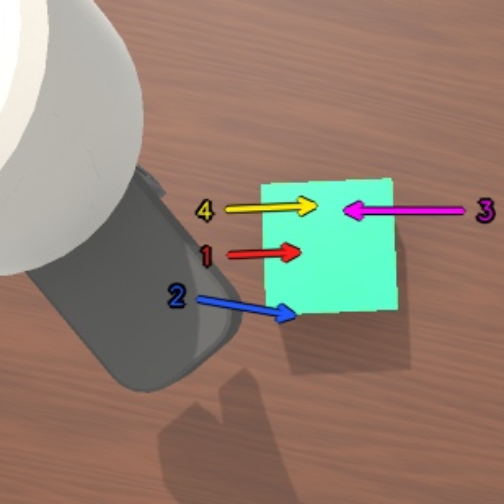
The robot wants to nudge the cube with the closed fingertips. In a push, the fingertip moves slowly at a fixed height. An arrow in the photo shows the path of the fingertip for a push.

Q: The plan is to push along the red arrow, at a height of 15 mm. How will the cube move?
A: It slides along with almost no turn.
